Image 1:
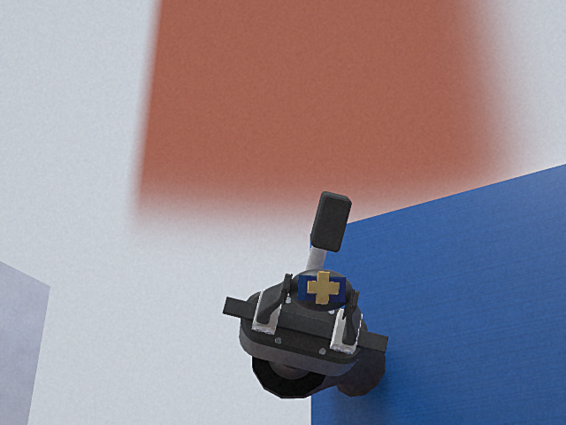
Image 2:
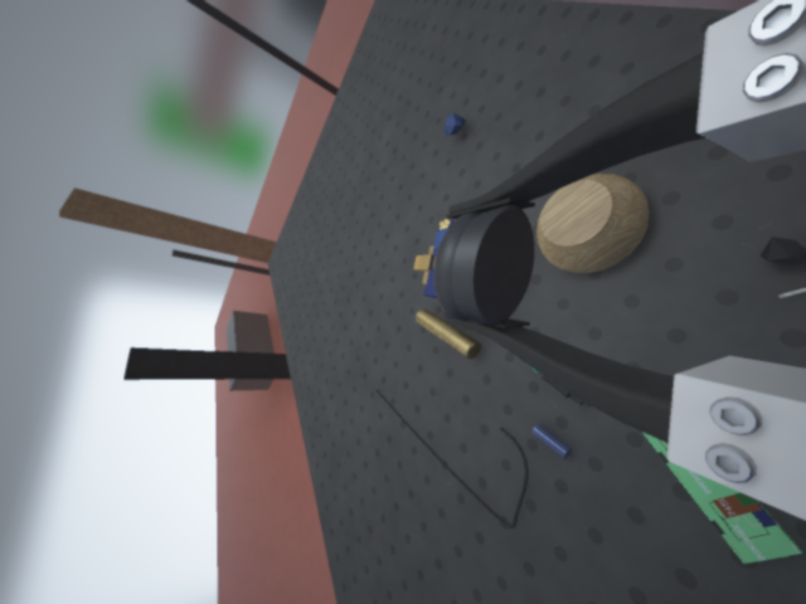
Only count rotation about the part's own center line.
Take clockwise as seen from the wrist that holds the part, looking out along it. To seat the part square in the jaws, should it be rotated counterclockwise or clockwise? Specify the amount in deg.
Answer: 11° counterclockwise

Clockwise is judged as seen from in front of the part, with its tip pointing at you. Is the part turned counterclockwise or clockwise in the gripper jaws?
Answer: counterclockwise
